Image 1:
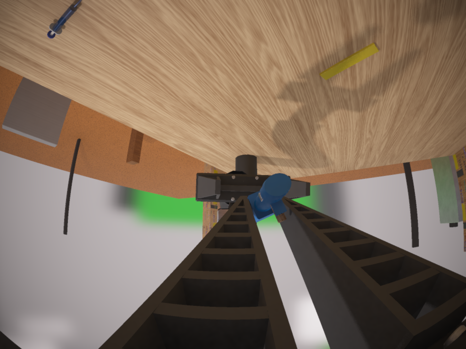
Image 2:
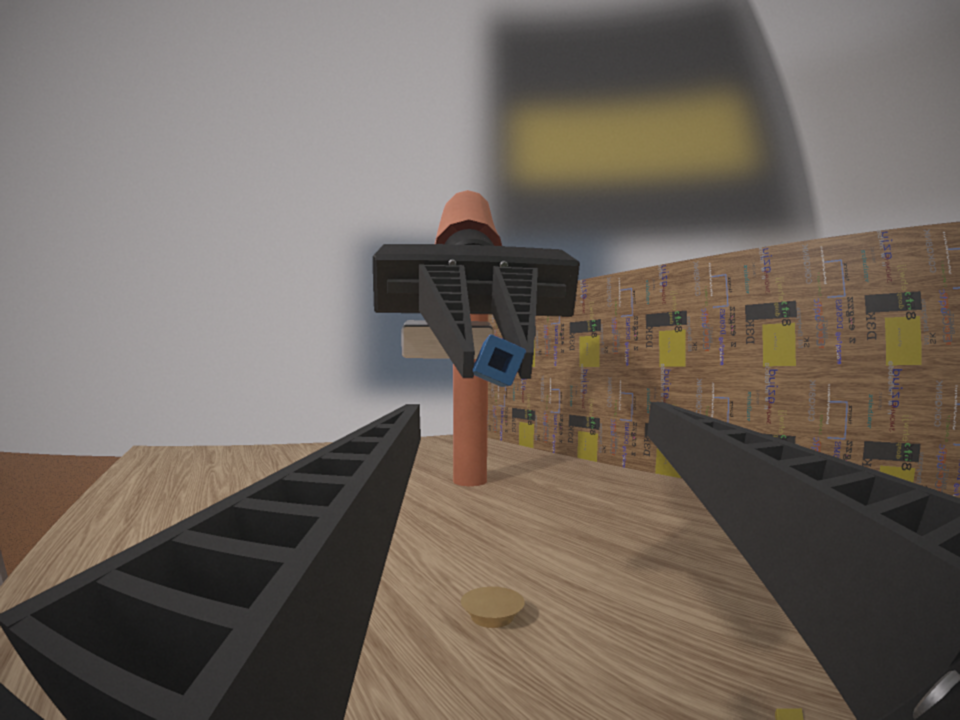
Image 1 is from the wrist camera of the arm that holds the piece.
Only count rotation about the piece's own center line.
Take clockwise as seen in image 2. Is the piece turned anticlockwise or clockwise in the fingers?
clockwise
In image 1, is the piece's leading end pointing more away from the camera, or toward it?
away
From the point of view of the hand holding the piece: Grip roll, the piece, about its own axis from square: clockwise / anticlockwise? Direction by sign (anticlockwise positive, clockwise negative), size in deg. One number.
23
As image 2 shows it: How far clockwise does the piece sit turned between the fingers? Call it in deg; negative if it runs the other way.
23
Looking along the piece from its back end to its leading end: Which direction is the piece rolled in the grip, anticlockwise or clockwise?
anticlockwise
